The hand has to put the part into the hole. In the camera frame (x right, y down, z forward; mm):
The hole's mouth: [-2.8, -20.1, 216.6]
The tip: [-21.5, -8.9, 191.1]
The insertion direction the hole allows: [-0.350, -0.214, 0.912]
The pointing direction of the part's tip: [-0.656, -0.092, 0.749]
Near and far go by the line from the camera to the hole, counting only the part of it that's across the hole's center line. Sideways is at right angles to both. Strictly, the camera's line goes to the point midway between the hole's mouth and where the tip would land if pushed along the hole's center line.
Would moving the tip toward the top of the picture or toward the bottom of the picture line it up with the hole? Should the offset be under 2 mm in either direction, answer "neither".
Up
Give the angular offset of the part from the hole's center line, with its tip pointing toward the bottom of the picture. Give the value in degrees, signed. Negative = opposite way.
14
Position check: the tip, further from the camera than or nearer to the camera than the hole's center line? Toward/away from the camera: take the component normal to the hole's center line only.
Nearer
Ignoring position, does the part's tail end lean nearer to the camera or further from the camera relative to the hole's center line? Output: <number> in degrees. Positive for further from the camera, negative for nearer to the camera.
16
